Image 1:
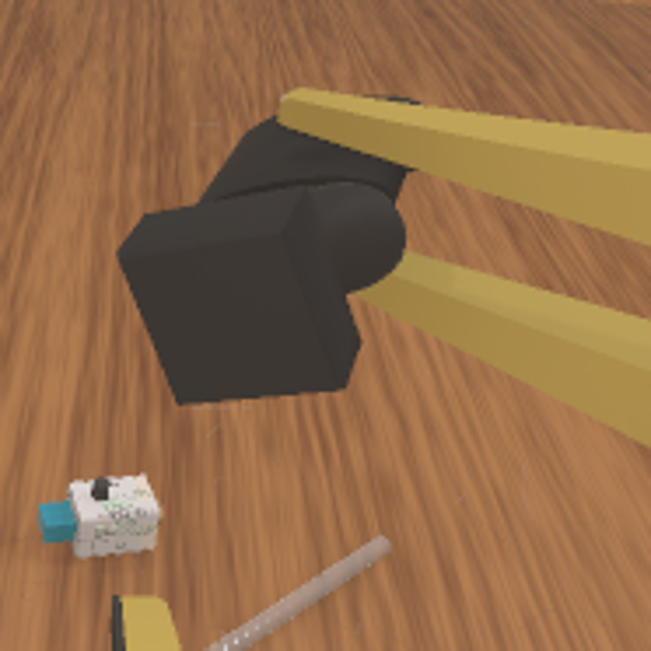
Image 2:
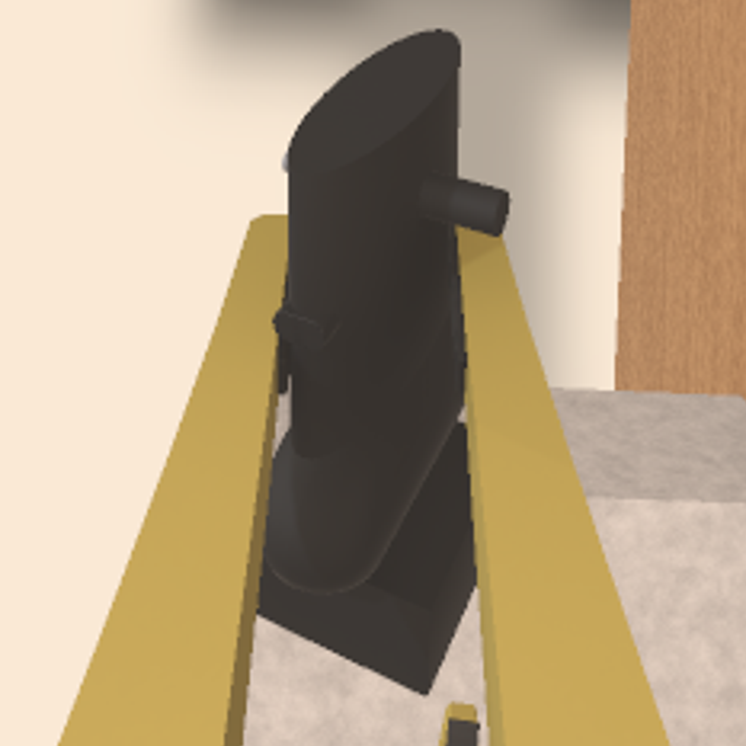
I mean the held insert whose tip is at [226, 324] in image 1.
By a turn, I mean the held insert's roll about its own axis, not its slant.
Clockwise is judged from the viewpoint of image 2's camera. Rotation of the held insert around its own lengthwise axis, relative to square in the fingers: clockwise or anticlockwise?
clockwise

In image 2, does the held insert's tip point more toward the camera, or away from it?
away

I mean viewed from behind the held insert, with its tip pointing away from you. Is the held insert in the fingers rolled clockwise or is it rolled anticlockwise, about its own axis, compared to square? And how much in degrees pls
27 degrees clockwise

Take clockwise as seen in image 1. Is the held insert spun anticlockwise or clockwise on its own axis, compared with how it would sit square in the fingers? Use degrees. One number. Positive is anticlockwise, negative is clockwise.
27
